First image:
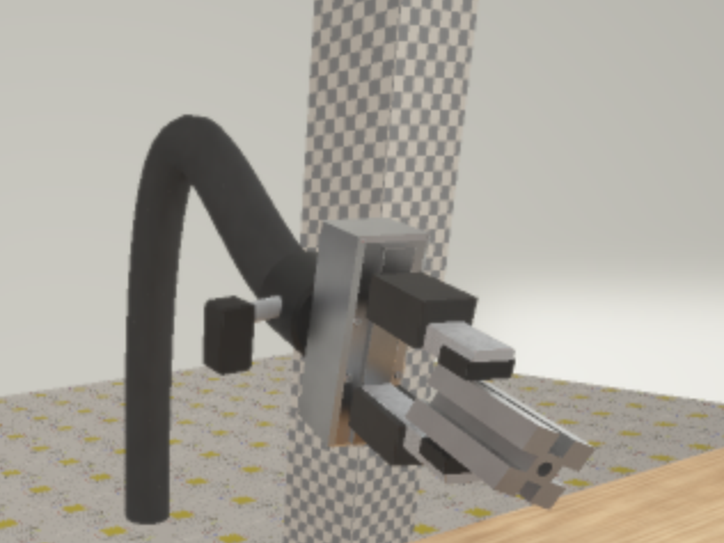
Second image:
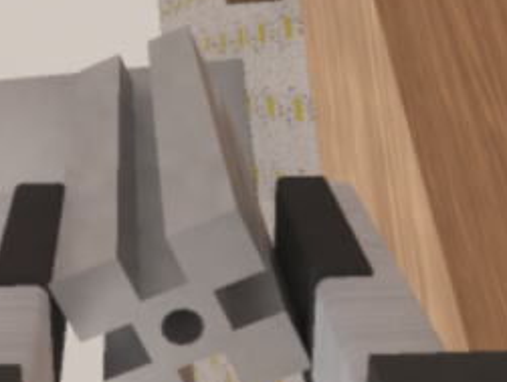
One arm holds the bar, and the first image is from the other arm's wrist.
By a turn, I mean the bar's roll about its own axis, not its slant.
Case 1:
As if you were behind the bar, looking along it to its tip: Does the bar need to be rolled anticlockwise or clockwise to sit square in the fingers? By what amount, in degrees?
Clockwise, 23.2°
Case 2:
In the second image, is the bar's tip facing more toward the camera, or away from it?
Away
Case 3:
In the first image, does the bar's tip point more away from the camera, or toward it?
Toward
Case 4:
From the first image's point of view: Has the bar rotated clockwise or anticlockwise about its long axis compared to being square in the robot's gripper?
Clockwise
